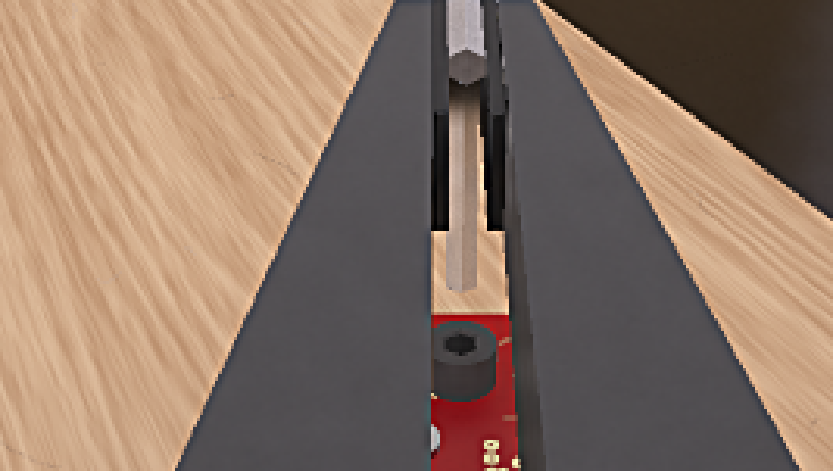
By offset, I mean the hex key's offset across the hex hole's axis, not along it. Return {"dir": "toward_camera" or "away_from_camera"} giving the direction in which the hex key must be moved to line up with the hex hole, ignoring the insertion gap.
{"dir": "away_from_camera"}
